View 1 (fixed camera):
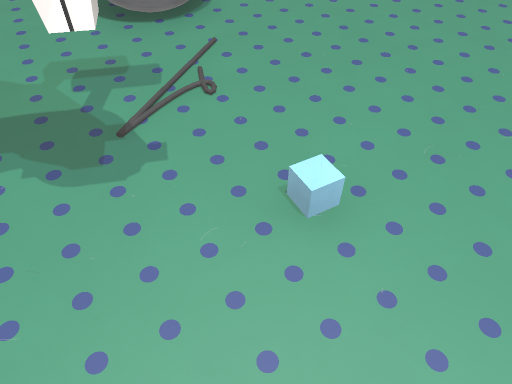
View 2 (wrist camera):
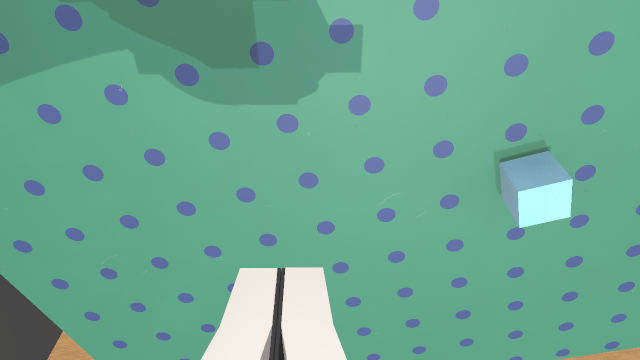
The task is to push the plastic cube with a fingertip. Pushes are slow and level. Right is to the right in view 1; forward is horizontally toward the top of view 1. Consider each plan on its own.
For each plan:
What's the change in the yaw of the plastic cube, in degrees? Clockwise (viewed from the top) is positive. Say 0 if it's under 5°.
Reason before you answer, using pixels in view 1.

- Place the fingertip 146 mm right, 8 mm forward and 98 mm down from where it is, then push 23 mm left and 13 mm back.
Center of mass: [314, 185]
Path: [340, 162] to [307, 175]
Looking along the push, its line passes 10 mm right of the center of mass.
Pushing on the right turns it counterclockwise.
Answer: -42

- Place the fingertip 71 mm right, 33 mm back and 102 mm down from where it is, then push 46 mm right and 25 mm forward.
Center of mass: [314, 185]
Path: [227, 212] to [299, 183]
Looking along the push, its line passes 10 mm left of the center of mass.
Pushing on the left turns it clockwise.
Answer: 17

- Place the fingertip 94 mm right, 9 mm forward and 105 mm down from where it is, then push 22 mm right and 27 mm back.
Center of mass: [314, 185]
Path: [263, 169] to [299, 198]
Looking along the push, its line passes 10 mm right of the center of mass.
Pushing on the right turns it counterclockwise.
Answer: -43
